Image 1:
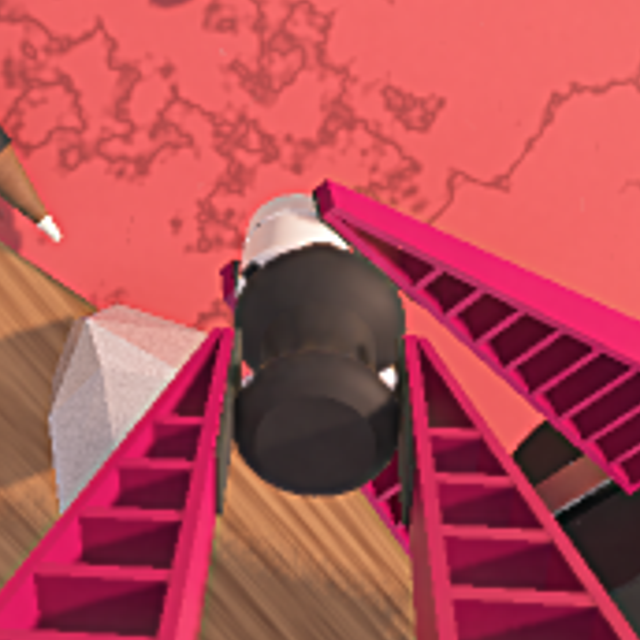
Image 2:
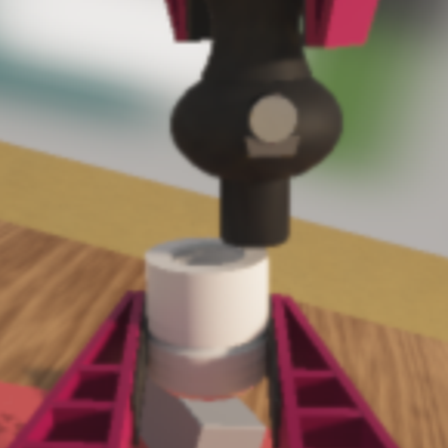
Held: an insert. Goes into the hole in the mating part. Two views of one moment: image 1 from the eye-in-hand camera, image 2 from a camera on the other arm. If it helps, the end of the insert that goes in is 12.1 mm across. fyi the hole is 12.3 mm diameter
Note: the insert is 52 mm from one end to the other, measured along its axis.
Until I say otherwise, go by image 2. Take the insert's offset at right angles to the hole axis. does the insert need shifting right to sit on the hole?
no
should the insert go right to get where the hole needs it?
no
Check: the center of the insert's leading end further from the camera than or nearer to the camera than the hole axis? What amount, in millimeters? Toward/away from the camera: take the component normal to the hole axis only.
1.5 mm further
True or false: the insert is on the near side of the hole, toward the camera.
False
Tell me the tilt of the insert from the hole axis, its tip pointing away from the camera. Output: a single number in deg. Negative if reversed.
0
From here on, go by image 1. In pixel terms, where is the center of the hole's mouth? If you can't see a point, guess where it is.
(293, 294)
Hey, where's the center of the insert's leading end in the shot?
(321, 269)
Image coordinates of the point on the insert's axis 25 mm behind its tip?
(318, 342)
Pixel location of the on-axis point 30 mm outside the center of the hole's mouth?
(285, 385)
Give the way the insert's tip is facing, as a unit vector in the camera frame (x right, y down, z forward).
[0.09, -0.50, 0.86]
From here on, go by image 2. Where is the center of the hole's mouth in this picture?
(206, 254)
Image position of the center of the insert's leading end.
(254, 239)
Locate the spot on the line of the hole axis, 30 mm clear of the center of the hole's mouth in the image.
(204, 79)
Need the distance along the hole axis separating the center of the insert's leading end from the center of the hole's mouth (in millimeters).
2.2
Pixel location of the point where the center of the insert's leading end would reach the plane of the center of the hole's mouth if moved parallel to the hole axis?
(254, 251)
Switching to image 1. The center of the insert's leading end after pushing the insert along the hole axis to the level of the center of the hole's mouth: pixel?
(321, 263)
